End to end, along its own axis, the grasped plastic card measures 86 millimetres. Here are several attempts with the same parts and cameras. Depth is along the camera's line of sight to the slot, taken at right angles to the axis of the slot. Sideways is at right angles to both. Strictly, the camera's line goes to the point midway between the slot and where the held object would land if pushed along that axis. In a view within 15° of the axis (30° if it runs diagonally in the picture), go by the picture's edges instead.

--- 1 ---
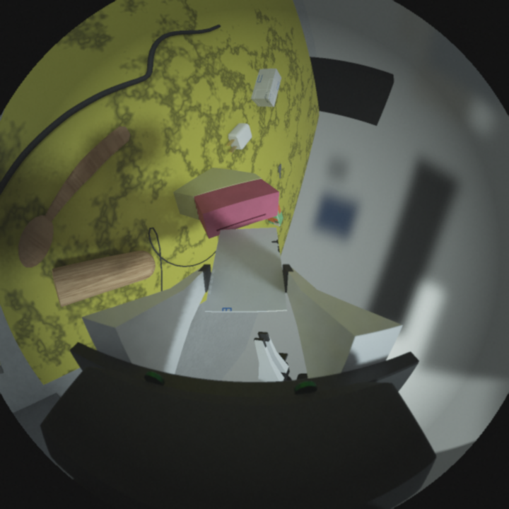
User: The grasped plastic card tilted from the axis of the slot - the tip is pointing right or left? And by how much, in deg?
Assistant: 24° right
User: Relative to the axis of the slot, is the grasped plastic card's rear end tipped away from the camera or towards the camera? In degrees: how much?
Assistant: 16° towards
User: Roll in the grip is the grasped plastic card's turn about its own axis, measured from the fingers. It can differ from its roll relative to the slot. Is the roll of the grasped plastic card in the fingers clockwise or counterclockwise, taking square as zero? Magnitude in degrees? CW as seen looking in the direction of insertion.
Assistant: 3° counterclockwise

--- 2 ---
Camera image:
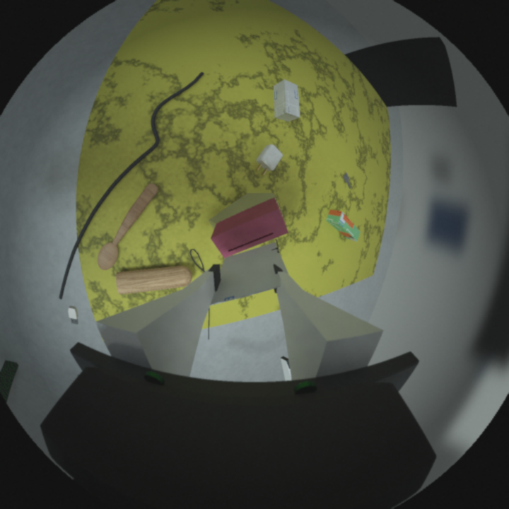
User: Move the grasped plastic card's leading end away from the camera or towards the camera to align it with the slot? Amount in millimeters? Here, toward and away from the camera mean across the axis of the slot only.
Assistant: 0.1 mm away
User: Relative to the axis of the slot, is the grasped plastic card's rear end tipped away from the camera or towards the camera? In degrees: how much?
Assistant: 17° towards
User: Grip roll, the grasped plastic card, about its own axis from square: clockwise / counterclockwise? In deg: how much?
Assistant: 18° counterclockwise

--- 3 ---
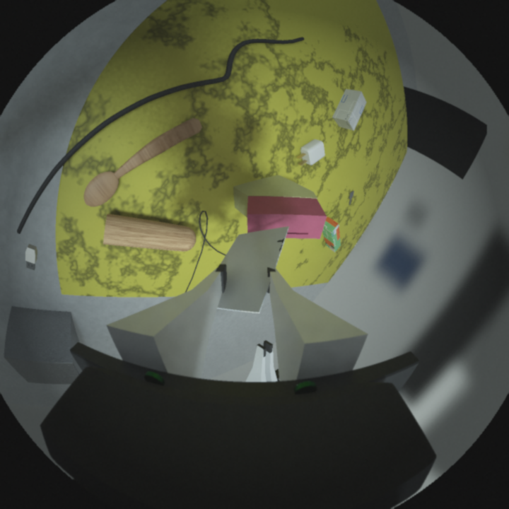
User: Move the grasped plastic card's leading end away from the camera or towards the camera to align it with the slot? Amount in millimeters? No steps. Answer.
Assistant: 15.2 mm away
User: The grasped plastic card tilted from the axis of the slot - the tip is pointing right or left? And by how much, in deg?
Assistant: 19° right
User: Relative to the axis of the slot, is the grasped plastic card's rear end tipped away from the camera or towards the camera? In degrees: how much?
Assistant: 3° towards
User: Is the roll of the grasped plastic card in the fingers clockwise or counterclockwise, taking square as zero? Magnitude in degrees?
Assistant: 25° counterclockwise

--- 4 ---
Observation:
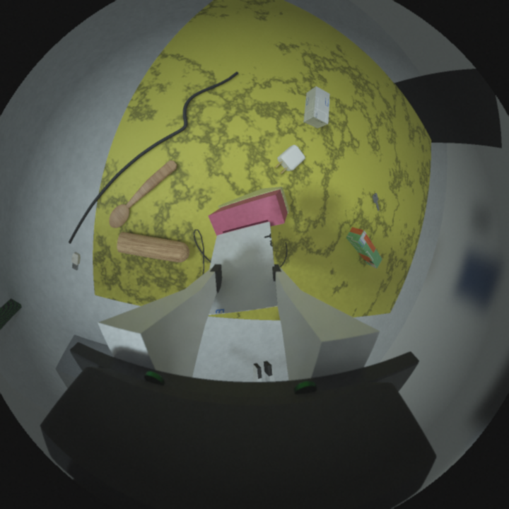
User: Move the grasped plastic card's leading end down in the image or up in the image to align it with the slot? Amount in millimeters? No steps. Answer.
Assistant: 5.3 mm down
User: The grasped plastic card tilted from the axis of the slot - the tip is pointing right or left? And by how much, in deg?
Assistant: 14° left
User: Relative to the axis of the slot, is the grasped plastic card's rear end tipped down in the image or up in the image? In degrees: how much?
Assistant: 16° down
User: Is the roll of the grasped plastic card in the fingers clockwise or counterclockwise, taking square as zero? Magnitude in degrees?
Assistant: 18° counterclockwise

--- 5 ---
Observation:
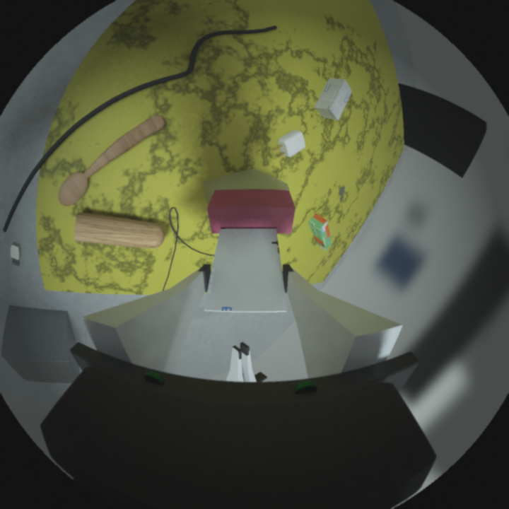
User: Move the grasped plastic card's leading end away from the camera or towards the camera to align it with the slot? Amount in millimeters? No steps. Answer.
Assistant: 0.0 mm
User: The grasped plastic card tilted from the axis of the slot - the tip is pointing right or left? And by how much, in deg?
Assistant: 0°
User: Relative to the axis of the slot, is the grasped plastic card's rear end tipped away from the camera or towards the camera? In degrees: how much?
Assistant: 0°
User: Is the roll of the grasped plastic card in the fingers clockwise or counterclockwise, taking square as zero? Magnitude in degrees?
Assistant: 0°

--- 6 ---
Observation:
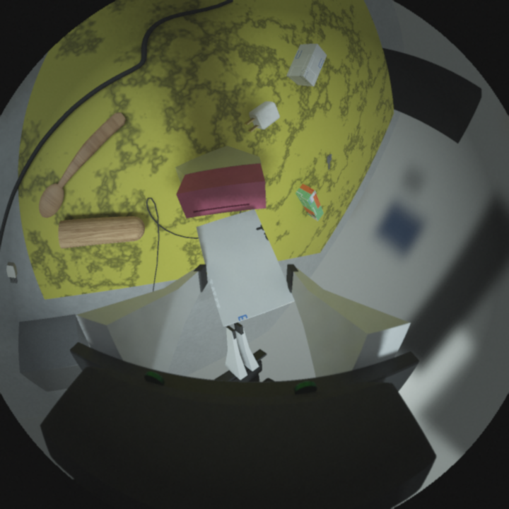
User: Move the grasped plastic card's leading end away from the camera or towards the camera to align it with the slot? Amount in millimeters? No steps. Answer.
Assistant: 1.6 mm away
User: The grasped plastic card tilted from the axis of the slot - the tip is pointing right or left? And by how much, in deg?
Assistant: 17° left
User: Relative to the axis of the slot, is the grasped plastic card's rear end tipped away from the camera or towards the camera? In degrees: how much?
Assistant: 10° away
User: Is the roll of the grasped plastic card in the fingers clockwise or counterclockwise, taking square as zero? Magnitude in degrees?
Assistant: 0°
